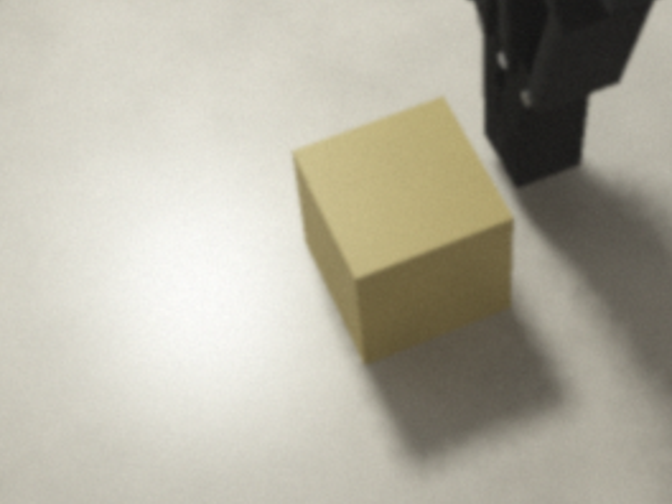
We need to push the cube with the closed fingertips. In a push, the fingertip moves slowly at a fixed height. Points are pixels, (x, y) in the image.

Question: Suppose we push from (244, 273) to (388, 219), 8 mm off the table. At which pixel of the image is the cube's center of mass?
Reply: (403, 231)

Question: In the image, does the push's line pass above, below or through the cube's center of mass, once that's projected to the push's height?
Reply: Above it

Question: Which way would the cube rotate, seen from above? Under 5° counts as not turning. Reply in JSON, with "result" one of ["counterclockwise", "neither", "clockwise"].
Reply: {"result": "clockwise"}
